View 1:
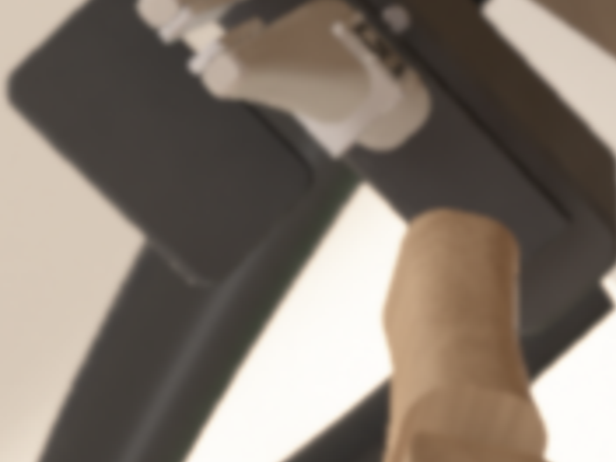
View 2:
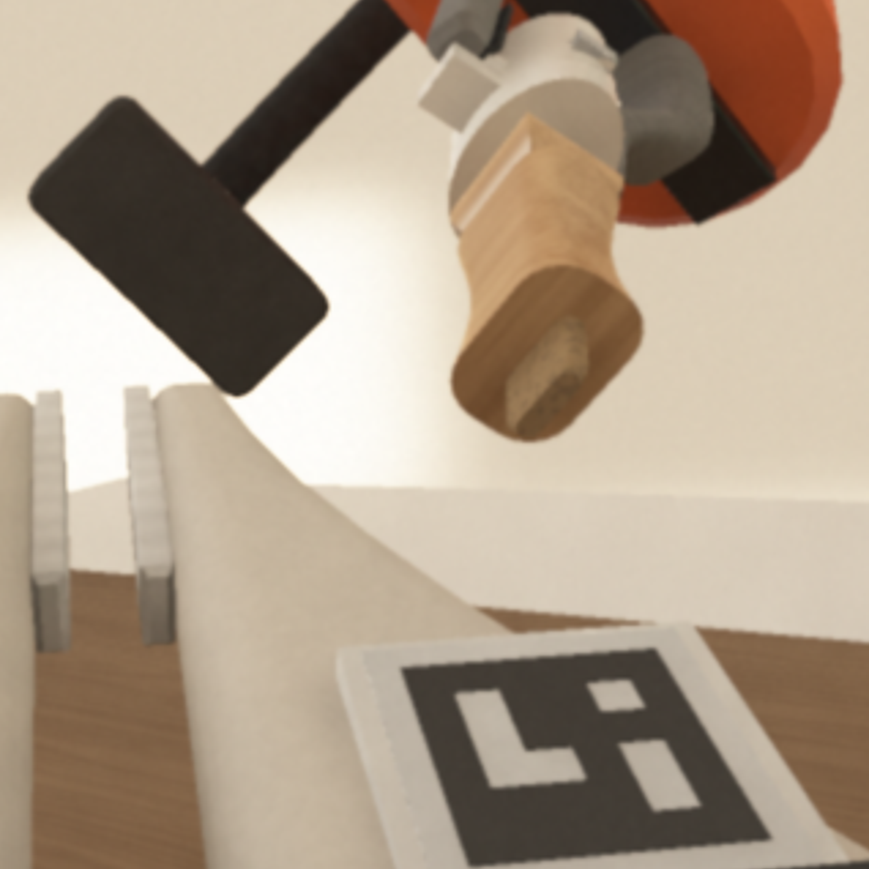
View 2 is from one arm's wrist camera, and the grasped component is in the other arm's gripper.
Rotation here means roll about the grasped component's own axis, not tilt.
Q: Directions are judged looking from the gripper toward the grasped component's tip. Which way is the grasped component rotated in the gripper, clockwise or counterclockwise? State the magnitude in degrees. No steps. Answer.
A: 16° clockwise
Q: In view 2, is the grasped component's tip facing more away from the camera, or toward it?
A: Toward
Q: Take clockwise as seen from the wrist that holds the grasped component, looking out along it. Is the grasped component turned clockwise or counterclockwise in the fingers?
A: Clockwise
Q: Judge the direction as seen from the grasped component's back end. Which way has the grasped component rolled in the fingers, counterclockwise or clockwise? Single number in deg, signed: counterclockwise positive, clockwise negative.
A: -16
